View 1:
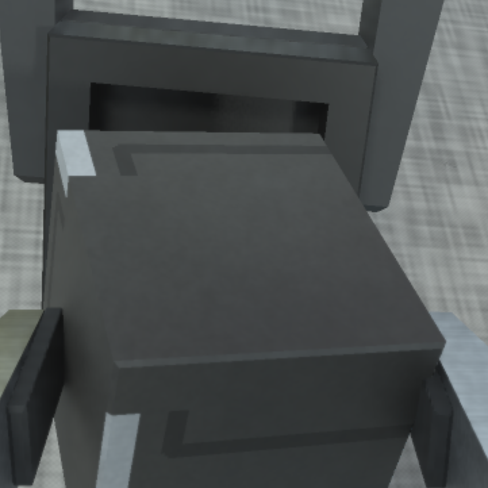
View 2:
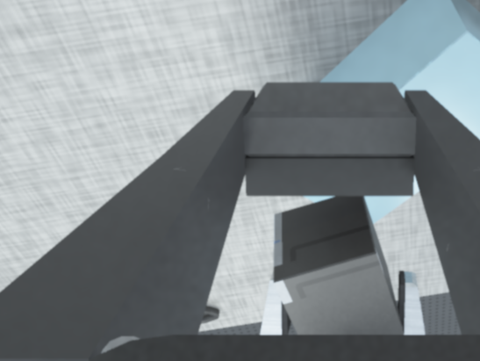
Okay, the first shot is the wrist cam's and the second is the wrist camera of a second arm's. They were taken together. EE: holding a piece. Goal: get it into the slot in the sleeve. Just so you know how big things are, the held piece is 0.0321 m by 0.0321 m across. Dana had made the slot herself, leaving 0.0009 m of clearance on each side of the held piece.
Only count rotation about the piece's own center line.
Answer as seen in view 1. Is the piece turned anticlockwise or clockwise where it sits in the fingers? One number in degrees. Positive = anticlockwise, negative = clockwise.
-10
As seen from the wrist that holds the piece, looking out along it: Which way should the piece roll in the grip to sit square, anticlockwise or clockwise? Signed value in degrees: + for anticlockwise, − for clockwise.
10
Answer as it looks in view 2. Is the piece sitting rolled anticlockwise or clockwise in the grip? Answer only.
anticlockwise
